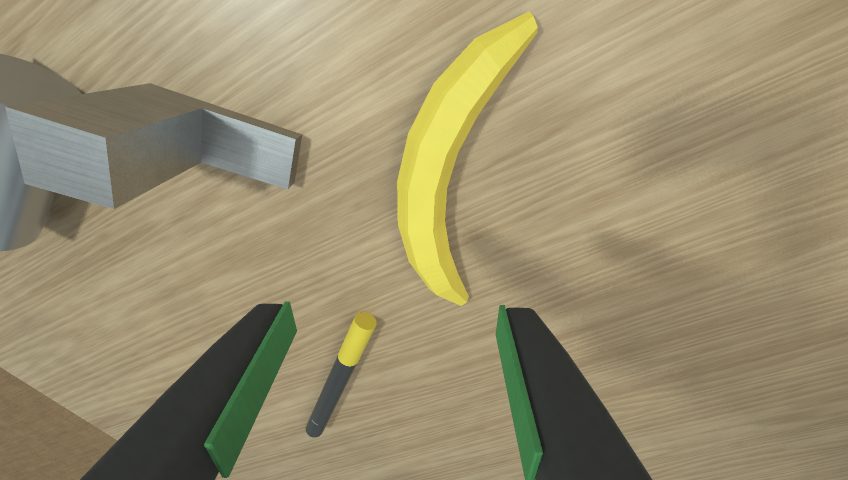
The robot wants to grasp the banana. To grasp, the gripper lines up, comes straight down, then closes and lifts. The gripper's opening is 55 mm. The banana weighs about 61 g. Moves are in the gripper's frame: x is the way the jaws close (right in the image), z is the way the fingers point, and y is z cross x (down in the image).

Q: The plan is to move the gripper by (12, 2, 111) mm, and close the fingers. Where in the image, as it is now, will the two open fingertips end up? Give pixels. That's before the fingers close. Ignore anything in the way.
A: (386, 178) and (487, 179)

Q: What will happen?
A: It's held firmly, and lifts cleanly.

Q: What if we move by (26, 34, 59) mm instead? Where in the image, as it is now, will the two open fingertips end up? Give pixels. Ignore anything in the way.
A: (407, 284) and (527, 286)

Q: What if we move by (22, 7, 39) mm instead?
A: (391, 260) and (538, 262)
